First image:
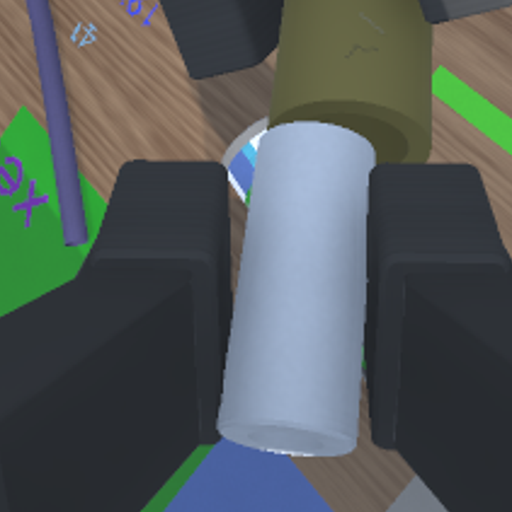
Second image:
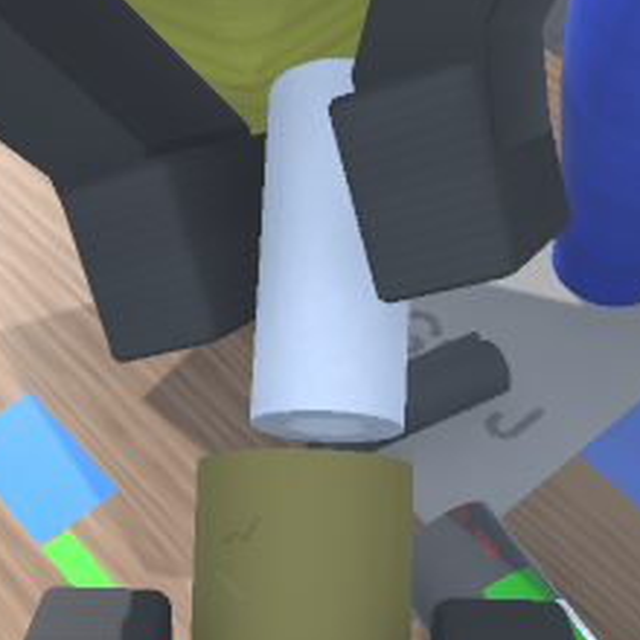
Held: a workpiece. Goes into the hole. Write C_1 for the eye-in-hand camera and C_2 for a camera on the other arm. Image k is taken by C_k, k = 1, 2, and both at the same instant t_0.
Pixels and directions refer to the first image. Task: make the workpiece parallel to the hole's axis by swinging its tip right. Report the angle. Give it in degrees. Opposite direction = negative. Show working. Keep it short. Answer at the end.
Tip at (316, 151)
20 mm back along its center line: (295, 345)
If it were straight, that would be at (298, 343)
The difference has a component of 2.2 px left
At about 11.08 px/mm, that's 2.2 / 11.08 = 0.2 mm
Its rear end leans asin(0.2 / 20) = 1° that way, so its tip points right
Answer: -1
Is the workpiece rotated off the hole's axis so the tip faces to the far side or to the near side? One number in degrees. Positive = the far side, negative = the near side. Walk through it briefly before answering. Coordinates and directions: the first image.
If it were straight, the workpiece would be seen about 60° from end-on
It's seen about 62° from end-on
Its rear end leans 62 - 60 = 2° to the far side, so its tip points to the near side
Answer: -2
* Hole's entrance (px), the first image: (347, 145)
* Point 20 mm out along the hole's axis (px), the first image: (334, 329)
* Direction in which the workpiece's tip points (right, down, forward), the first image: [0.12, -0.82, 0.56]
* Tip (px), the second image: (326, 427)
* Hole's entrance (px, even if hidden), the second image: (304, 465)
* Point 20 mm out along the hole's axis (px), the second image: (310, 230)
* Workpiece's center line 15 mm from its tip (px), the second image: (335, 245)
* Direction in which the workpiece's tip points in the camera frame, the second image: [-0.06, 0.98, -0.16]
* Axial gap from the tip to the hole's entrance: 2.5 mm
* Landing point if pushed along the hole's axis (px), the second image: (326, 459)
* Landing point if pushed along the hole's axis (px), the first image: (318, 130)
